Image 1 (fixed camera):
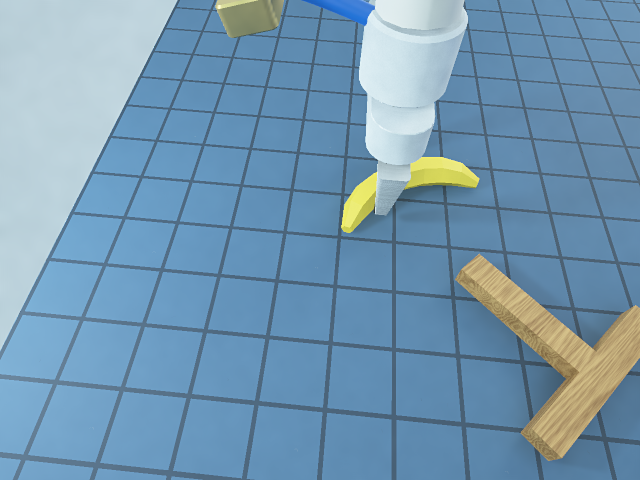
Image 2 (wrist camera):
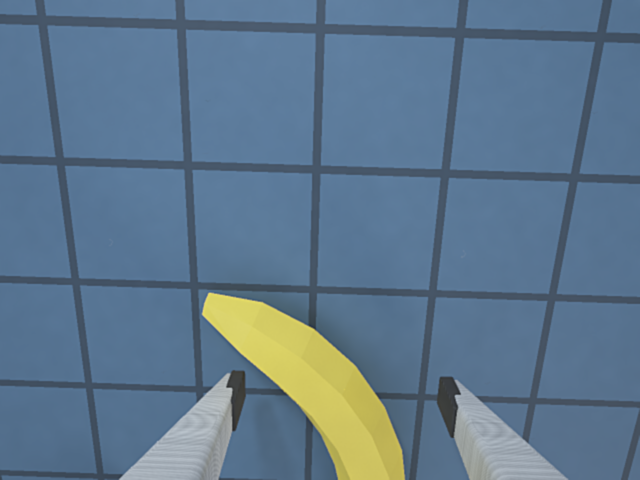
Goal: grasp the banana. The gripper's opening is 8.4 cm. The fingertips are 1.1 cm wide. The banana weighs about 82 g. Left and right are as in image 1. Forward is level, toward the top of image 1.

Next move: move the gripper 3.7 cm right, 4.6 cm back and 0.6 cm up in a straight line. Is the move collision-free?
No
